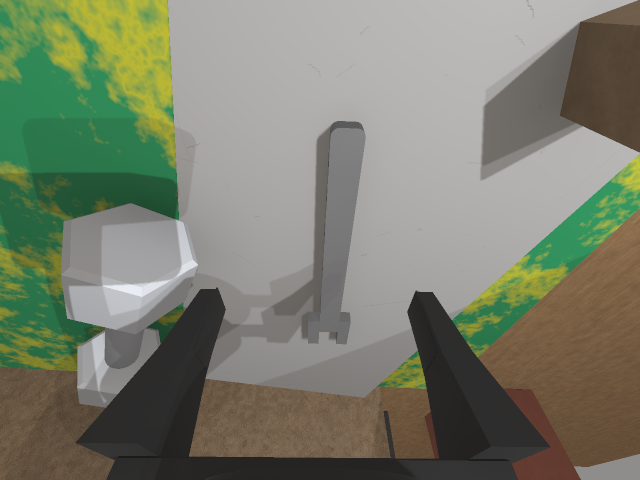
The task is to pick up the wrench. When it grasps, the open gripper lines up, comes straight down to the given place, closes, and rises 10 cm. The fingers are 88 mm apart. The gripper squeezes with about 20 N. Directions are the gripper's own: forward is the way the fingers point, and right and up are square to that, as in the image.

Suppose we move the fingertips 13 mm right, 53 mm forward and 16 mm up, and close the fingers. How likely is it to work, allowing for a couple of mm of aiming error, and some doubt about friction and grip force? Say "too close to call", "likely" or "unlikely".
likely

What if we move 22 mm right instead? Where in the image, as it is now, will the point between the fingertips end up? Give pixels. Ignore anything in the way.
(363, 300)

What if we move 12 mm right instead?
(343, 300)

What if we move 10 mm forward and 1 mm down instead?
(317, 284)

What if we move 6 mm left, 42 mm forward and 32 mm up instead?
(307, 193)
